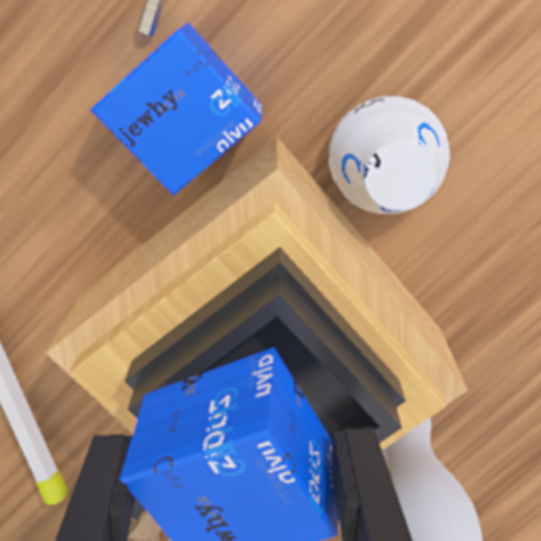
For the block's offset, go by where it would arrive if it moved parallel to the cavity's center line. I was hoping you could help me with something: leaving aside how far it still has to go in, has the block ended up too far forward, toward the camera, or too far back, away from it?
forward

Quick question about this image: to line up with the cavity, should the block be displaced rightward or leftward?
It should be displaced rightward.

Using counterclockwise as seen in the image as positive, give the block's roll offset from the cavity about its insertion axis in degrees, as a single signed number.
-13.5

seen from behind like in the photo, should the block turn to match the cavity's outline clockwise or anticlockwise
anticlockwise

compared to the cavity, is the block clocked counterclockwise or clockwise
clockwise

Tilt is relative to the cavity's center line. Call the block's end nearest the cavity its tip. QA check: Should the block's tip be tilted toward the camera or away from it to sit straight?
The tip should be tilted 9.7° away from the camera.

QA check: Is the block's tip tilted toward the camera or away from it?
The tip is tilted 9.7° toward the camera.

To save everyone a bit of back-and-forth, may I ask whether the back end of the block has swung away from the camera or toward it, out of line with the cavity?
Away

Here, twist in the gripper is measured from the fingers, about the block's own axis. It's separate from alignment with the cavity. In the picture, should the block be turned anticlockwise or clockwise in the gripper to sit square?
clockwise

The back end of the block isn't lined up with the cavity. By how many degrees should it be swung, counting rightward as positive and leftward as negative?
+2.5°

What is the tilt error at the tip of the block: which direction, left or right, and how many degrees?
Right, 2.5°

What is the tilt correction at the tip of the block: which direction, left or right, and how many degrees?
Left, 2.5°
